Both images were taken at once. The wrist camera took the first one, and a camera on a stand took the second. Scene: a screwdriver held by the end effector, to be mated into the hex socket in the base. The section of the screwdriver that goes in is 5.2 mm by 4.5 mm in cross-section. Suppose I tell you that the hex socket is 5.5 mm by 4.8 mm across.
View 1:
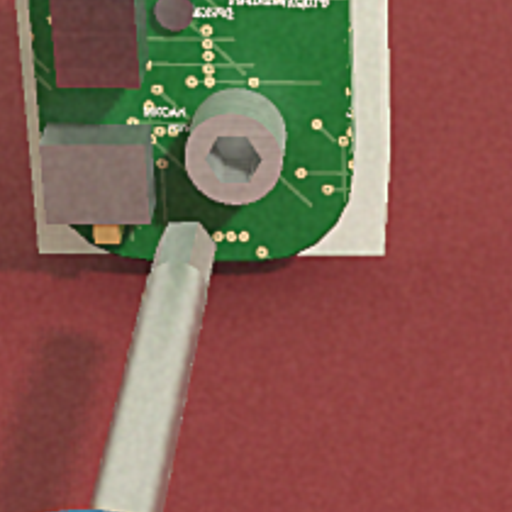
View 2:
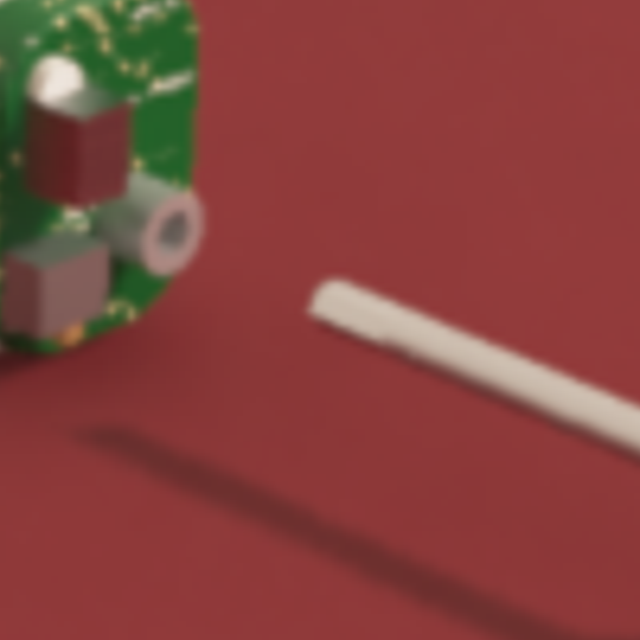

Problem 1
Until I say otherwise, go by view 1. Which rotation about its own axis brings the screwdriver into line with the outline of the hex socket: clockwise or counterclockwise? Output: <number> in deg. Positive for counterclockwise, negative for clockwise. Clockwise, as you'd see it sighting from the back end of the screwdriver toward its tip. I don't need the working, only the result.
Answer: -4
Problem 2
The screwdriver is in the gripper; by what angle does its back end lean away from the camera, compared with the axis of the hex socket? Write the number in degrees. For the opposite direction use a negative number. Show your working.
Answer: If it were straight, the screwdriver would be seen about 23° from end-on
It's seen about 23° from end-on
Its back end leans 23 - 23 = 0°
=> 0
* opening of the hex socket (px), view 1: (233, 159)
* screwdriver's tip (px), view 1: (186, 244)
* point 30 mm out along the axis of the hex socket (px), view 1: (208, 282)
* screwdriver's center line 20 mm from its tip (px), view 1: (165, 338)
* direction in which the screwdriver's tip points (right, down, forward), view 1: [-0.08, -0.50, 0.86]
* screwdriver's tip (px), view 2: (325, 302)
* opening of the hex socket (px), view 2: (173, 233)
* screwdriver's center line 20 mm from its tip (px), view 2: (471, 365)
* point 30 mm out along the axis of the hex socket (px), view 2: (382, 323)
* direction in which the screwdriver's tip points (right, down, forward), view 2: [-0.69, -0.32, 0.65]
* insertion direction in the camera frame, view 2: [-0.69, -0.32, 0.65]
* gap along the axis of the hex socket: 24.0 mm
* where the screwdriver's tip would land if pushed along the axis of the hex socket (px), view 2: (158, 231)
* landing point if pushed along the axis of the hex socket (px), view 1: (208, 149)
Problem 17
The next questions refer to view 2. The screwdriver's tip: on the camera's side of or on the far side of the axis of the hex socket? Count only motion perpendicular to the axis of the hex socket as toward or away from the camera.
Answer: camera's side
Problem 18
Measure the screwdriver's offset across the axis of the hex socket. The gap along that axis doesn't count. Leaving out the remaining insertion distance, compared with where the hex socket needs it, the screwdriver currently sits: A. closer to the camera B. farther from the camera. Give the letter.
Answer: A
